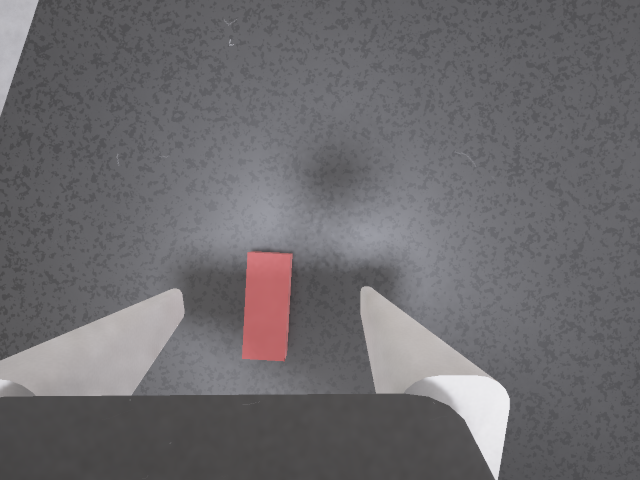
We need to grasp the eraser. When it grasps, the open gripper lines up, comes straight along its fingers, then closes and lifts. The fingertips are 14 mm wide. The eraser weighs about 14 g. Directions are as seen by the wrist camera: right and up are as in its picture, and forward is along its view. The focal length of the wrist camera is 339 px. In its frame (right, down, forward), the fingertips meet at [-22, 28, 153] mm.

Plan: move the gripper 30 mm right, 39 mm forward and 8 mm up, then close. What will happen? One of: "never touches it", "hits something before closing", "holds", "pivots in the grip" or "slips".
hits something before closing
